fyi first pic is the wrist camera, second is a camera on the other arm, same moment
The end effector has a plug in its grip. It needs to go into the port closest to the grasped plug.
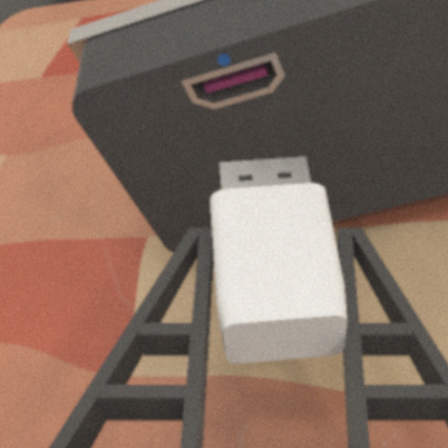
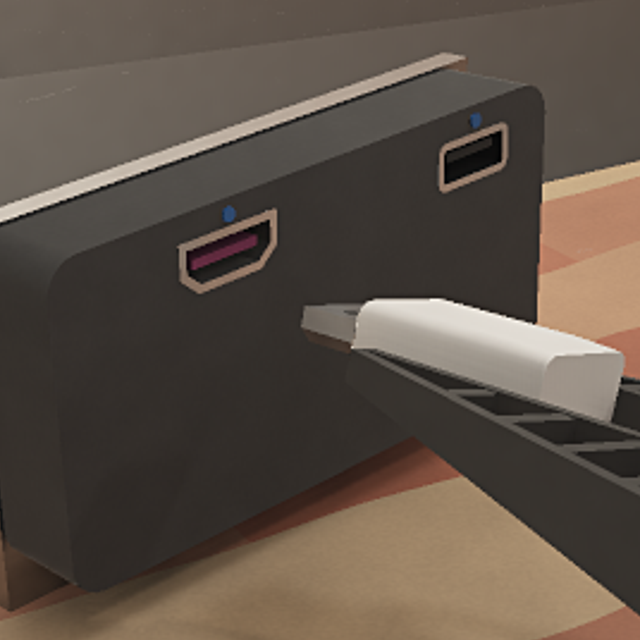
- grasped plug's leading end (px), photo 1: [262, 168]
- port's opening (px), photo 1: [235, 84]
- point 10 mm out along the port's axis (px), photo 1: [235, 122]
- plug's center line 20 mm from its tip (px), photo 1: [275, 260]
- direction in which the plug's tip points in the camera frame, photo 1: [-0.10, -0.77, 0.63]
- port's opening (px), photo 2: [229, 253]
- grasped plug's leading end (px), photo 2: [335, 321]
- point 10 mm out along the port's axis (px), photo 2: [284, 272]
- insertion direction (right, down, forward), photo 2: [-0.60, -0.32, 0.74]
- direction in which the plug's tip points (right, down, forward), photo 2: [-0.65, -0.29, 0.70]
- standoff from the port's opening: 16.1 mm
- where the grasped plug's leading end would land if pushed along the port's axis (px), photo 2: [245, 290]
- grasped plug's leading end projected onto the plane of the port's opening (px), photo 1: [261, 105]
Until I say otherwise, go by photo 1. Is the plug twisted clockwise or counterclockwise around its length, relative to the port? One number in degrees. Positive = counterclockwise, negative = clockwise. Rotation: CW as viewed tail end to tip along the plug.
-18
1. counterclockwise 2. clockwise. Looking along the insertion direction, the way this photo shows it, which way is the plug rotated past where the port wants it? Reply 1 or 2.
2
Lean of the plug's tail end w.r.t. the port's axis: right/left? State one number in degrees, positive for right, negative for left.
4
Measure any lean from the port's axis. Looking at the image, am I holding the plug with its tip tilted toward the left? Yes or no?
Yes
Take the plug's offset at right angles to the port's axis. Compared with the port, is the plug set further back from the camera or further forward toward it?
Further back
